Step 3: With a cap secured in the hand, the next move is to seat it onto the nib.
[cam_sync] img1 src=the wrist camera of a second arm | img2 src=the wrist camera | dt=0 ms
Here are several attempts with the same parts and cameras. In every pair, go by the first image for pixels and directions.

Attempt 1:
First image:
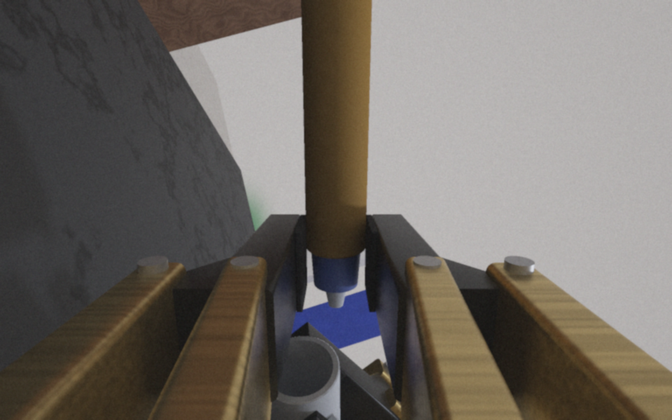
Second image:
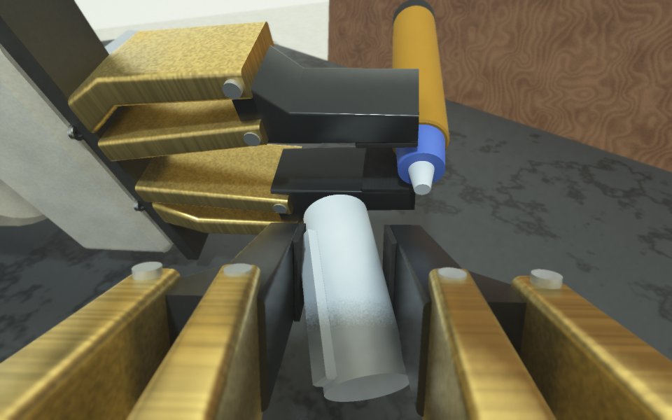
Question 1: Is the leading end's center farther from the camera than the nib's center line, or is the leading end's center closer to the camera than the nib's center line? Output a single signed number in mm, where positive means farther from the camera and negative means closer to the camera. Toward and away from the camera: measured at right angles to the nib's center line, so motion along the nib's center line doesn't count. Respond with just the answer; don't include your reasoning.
-24.2

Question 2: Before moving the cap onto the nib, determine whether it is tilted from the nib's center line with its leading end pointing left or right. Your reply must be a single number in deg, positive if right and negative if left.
-1.3

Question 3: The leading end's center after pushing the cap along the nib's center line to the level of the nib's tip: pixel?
(300, 357)

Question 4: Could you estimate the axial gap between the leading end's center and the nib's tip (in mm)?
2.4

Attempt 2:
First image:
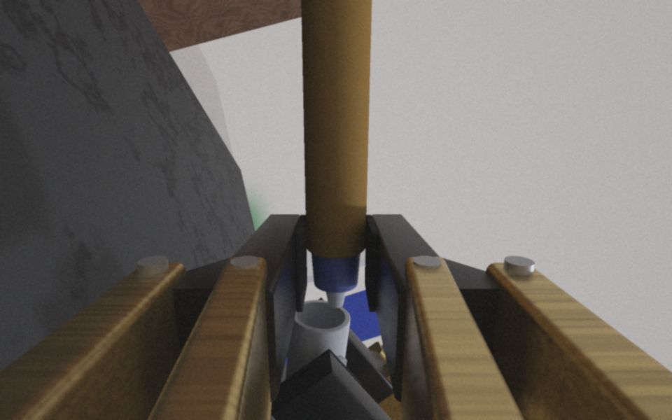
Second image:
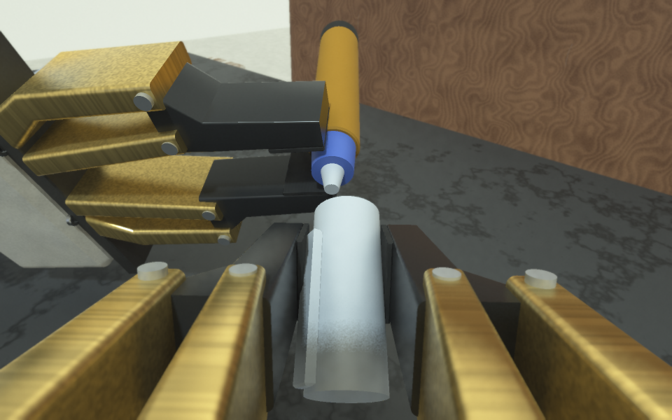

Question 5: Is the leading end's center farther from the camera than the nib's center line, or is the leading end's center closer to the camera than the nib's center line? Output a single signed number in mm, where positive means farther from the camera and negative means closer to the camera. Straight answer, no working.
4.2

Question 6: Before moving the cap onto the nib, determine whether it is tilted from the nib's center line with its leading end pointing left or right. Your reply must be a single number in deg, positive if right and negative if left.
6.4

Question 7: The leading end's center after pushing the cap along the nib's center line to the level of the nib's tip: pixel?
(320, 297)

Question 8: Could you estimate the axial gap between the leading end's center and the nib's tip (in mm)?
6.0

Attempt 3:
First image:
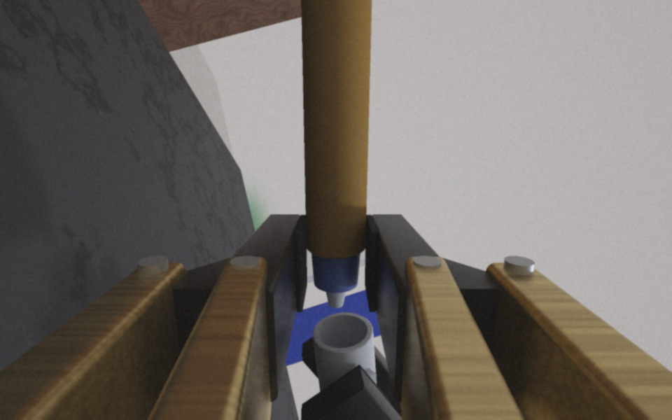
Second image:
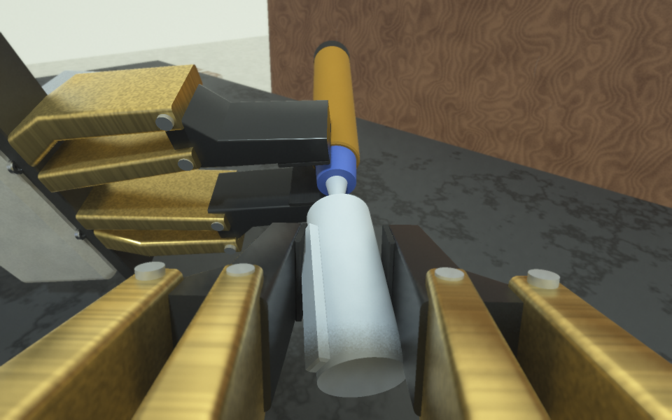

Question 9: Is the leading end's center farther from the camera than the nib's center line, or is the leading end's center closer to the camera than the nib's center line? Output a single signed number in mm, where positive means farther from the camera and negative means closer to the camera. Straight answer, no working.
0.3

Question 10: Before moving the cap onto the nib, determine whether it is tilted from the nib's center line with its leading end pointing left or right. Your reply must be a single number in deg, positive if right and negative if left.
-4.9

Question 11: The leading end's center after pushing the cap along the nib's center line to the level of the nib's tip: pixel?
(342, 304)

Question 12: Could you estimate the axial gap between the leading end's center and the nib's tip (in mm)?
9.1

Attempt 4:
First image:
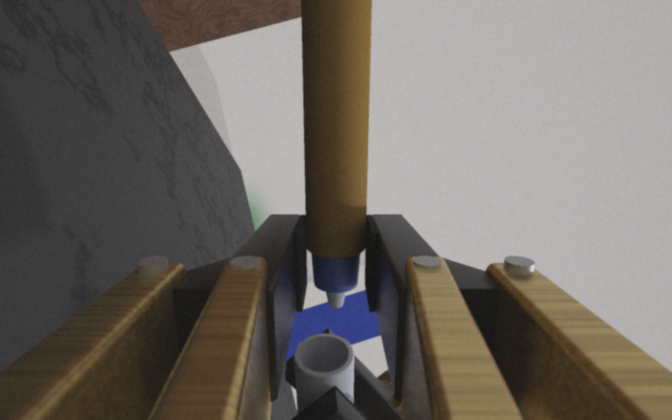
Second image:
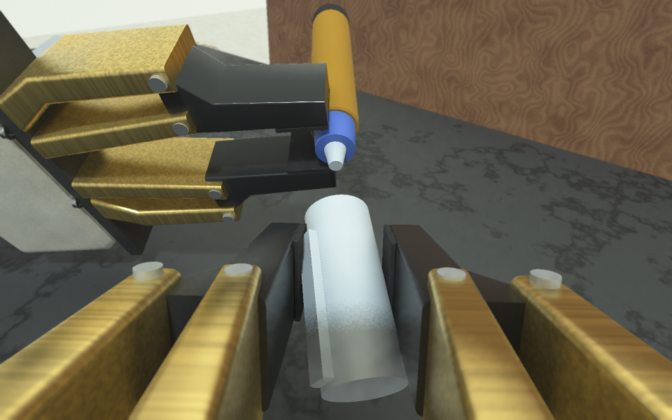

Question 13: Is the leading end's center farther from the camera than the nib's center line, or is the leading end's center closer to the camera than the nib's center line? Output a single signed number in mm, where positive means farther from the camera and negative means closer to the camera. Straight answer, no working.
-0.4

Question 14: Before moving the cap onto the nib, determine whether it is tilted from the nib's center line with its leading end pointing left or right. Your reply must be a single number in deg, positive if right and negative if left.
-0.4

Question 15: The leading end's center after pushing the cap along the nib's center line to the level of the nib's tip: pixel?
(323, 305)

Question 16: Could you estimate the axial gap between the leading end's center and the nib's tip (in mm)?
16.8
